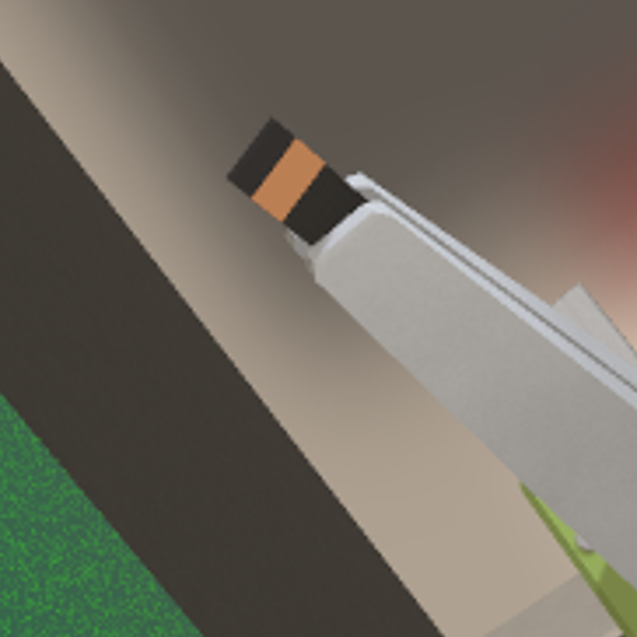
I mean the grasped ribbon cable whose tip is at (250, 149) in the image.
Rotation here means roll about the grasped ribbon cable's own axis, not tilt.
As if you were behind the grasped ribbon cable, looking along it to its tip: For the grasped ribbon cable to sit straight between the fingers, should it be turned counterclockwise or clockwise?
counterclockwise
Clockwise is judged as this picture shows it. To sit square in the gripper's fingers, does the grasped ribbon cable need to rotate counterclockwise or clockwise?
clockwise
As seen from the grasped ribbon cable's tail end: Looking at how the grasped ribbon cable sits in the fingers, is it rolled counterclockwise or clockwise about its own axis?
clockwise
